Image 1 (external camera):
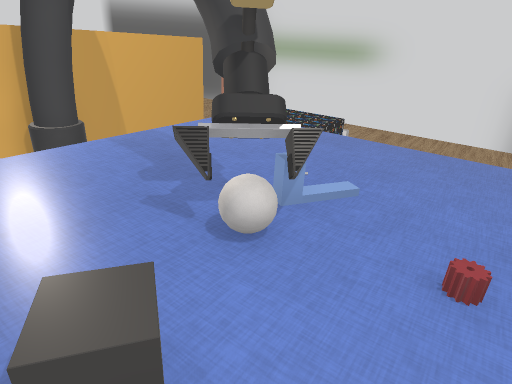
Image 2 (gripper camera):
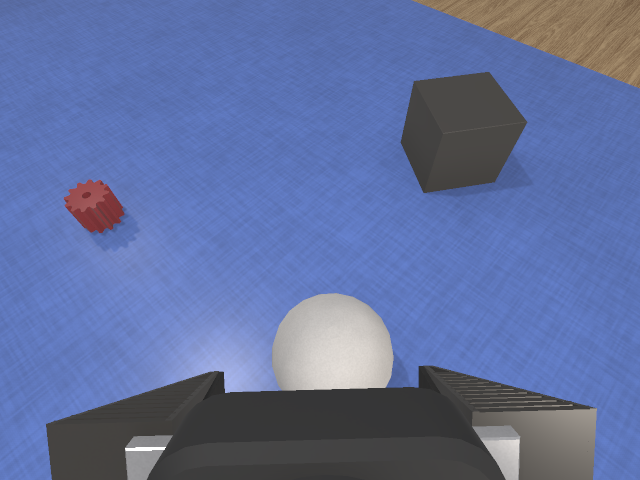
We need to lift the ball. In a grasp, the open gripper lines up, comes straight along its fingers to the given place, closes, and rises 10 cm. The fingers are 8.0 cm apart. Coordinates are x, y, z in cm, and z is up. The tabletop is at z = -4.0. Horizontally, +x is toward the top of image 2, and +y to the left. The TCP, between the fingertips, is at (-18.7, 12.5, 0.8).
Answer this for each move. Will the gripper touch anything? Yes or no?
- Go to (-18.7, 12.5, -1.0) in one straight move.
Yes
